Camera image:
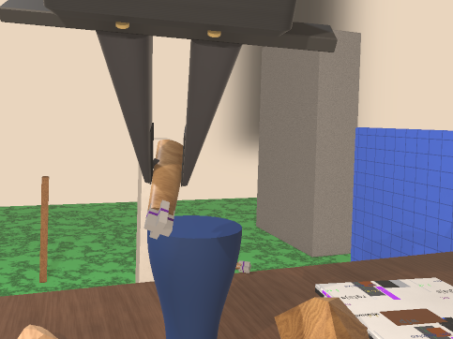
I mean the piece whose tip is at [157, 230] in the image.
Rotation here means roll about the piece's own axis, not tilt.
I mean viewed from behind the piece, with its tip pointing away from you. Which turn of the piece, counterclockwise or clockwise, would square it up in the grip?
clockwise

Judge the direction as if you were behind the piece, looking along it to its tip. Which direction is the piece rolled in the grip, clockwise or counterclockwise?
counterclockwise

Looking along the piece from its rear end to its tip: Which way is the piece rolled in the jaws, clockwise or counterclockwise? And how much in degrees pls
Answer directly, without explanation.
counterclockwise, 20 degrees
